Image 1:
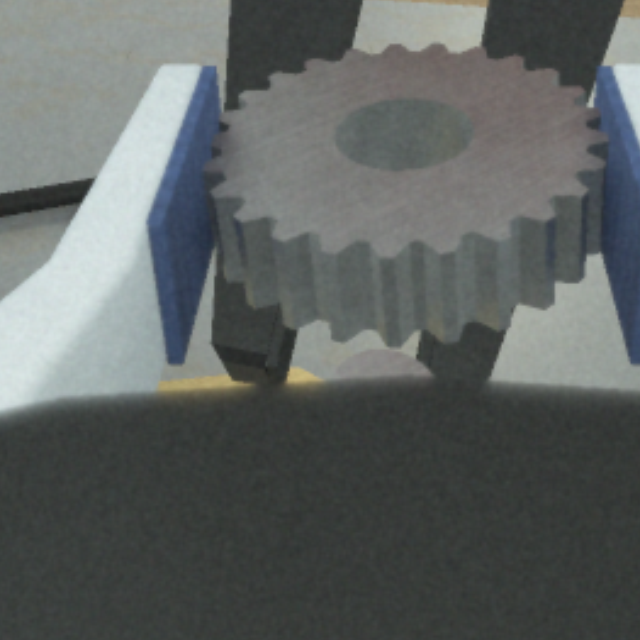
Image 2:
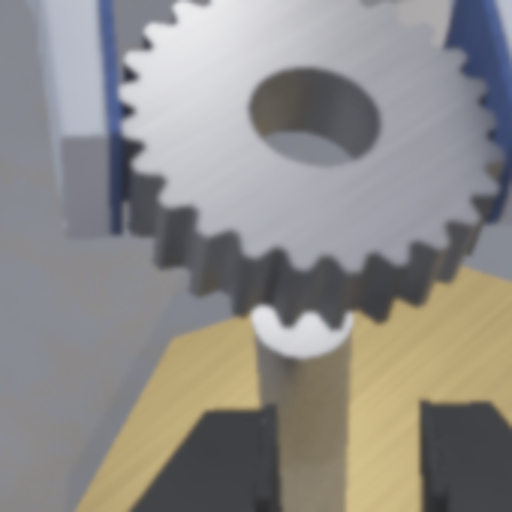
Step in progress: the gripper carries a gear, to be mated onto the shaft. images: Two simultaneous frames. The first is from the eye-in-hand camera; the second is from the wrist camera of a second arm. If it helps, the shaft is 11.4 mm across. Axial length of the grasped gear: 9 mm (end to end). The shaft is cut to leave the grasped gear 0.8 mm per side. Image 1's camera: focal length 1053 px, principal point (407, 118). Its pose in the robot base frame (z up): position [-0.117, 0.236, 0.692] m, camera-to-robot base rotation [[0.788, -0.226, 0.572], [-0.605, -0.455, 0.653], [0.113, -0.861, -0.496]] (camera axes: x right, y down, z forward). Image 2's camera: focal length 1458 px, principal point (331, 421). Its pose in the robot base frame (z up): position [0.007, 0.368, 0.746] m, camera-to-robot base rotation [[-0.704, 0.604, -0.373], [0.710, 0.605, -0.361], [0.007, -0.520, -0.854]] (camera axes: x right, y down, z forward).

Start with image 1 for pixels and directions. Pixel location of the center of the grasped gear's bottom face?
(409, 213)

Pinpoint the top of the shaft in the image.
(384, 385)

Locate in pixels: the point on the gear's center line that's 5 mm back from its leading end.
(406, 170)

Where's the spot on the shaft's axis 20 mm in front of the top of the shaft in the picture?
(405, 236)

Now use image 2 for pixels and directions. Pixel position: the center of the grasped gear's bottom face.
(300, 179)

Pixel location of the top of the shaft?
(303, 314)

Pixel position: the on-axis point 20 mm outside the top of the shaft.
(301, 200)

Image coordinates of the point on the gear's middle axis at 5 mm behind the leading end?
(308, 145)

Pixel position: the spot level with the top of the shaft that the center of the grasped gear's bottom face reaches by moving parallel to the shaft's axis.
(302, 312)

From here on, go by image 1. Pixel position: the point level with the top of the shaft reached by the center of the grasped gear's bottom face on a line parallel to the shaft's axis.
(385, 387)

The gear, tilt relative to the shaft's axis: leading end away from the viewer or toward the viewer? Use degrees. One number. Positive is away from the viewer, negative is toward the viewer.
0.8

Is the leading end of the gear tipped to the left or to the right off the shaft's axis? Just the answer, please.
Right

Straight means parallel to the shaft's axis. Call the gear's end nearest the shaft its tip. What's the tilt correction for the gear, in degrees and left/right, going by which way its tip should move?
9.4° left

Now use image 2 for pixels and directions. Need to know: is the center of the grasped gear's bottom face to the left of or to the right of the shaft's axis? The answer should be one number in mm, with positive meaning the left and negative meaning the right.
0.0
